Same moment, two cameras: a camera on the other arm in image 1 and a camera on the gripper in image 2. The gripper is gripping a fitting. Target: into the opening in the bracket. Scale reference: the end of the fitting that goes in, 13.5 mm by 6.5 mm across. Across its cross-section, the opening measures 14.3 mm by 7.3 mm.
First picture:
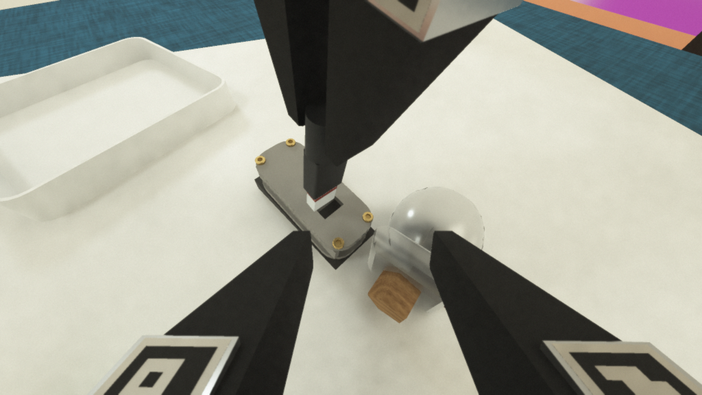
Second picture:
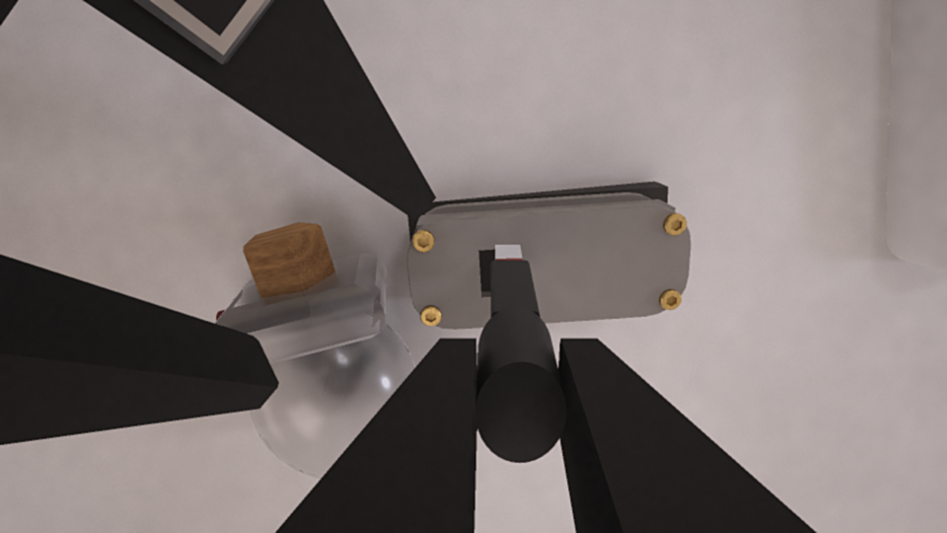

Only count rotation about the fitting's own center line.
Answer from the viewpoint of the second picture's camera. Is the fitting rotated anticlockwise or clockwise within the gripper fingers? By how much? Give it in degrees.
0°
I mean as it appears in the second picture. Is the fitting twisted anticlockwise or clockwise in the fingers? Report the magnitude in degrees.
0°
